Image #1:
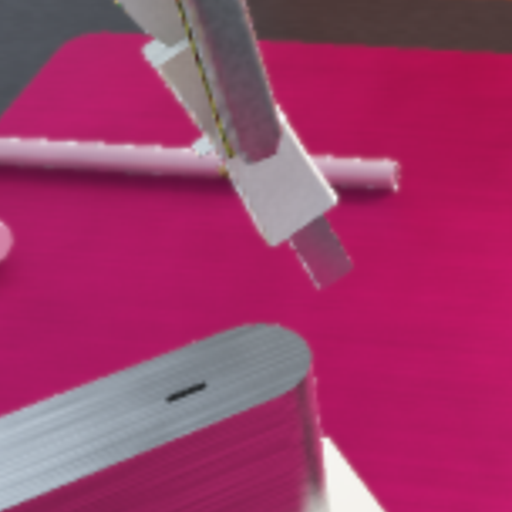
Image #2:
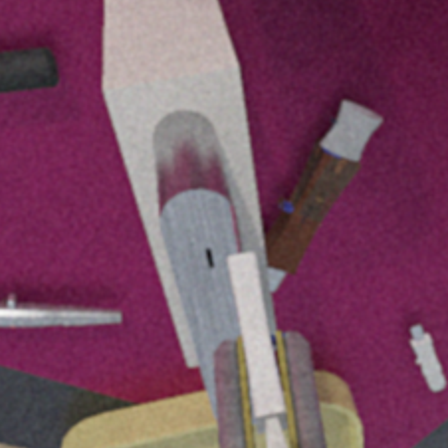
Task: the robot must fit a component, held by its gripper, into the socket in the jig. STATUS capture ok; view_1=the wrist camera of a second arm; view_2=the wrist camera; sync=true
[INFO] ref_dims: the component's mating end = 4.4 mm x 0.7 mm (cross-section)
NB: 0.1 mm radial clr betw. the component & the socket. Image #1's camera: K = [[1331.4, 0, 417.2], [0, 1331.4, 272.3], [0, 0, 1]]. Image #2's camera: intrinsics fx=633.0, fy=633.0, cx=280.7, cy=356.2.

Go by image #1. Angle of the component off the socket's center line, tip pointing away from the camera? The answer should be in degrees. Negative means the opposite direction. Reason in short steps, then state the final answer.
If it were straight, the component would be seen about 53° from end-on
It's seen about 48° from end-on
Its tail end leans 53 - 48 = 5° closer to the camera, so its tip points farther from the camera
Final answer: 5

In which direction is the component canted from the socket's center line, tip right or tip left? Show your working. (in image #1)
Tip at [336, 277]
30 mm back along its center line: [201, 57]
If it were straight, that would be at [307, 10]
The difference has a component of 111.8 px left
At about 11.44 px/mm, that's 111.8 / 11.44 = 9.8 mm
Its tail end leans asin(9.8 / 30) = 19° that way, so its tip points right
Final answer: right

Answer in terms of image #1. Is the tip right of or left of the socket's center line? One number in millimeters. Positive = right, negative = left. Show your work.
Tip at [336, 277], socket at [186, 392]
Gap along the axis ≈ 11.7 mm
Pushed straight in, it lands at [345, 363]
Its miss has a component of 162.1 px right
Scale that way ≈ 9.44 px/mm
Offset = 162.1 / 9.44 = 17.2 mm
Final answer: 17.2

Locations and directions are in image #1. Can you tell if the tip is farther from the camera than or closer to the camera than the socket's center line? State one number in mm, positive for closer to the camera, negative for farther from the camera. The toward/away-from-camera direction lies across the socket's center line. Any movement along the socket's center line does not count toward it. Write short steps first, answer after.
Image #1: tip at [336, 277], socket at [186, 392]
Image #2: tip at [232, 213], socket at [210, 258]
Let g be the gap along the axis, d the offset away from image #1's camera, and s the offset to the right in image #1
s ≈ 17.2 mm
In image #1 it looks 8.1 mm out along the axis: 0.75 g + 0.66 d - 0.05 s = 8.1
In image #2 it looks 4.4 mm across the axis (right is positive): -0.96 d + 0.28 s = 4.4
Solving: g = 11.6 mm, d = 0.4 mm
Final answer: -0.4

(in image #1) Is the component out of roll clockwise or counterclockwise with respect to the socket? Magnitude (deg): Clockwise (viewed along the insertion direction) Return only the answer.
1 degree clockwise
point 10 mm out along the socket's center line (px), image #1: [171, 319]
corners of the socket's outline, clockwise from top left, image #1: [164, 397], [204, 381], [208, 387], [167, 403]
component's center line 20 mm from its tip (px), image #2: [255, 333]
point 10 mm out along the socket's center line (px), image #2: [216, 294]
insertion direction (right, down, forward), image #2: [-0.18, -0.72, 0.67]
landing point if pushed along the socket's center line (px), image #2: [223, 172]
